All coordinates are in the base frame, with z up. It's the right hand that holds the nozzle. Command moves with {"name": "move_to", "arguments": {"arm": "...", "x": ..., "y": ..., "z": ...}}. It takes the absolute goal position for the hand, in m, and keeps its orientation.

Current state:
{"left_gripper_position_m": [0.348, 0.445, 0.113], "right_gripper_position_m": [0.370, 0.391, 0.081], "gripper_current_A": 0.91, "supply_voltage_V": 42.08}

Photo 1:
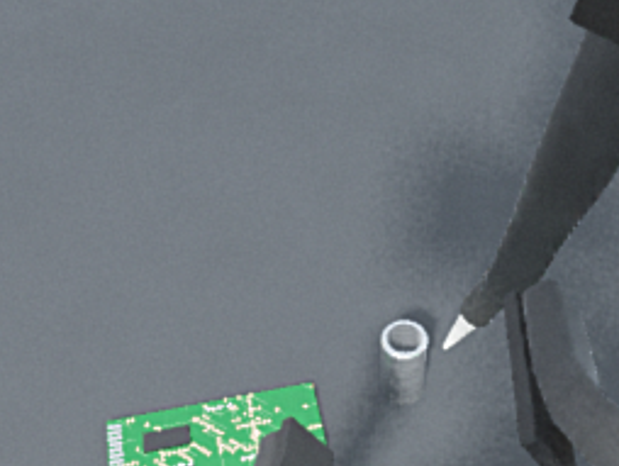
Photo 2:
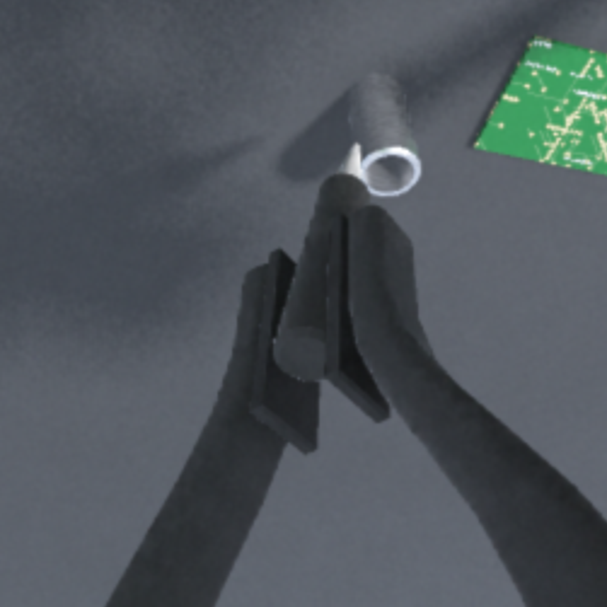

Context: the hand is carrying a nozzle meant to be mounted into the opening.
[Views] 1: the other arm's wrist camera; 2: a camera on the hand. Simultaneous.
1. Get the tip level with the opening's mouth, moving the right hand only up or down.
{"name": "move_to", "arguments": {"arm": "right", "x": 0.370, "y": 0.391, "z": 0.079}}
